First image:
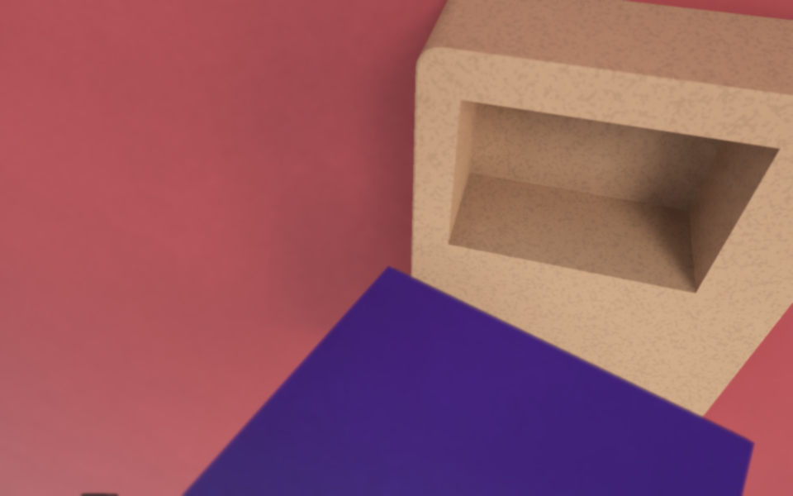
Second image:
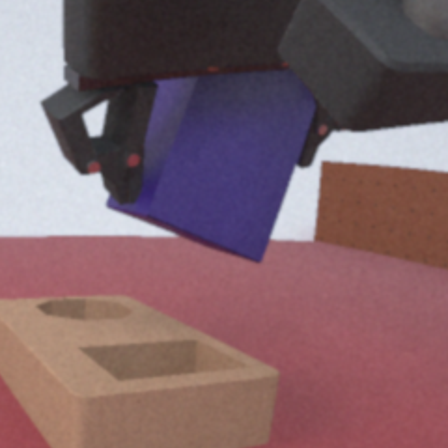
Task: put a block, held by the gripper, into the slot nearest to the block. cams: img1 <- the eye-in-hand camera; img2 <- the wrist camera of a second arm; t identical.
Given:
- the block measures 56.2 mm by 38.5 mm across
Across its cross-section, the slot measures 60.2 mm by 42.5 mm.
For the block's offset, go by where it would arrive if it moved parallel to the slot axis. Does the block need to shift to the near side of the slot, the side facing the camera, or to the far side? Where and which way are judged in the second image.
near

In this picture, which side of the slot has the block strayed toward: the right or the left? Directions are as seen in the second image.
It has strayed toward the right.

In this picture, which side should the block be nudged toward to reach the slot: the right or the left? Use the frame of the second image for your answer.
It should be nudged toward the left.

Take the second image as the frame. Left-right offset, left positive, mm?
-3.6 mm

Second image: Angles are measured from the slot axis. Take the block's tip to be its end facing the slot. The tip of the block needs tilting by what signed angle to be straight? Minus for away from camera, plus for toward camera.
-8°

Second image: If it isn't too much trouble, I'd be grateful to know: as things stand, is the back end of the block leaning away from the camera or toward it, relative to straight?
Away

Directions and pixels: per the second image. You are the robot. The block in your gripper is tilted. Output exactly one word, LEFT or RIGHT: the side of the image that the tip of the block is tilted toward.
LEFT

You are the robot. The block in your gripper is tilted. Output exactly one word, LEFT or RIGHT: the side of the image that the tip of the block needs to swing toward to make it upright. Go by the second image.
RIGHT
